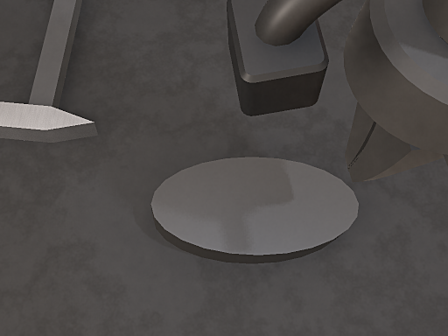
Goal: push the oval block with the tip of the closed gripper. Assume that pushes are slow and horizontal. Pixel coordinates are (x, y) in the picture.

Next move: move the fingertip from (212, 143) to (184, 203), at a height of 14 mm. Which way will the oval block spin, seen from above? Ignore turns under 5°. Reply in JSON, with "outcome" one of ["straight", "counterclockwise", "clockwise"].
{"outcome": "counterclockwise"}
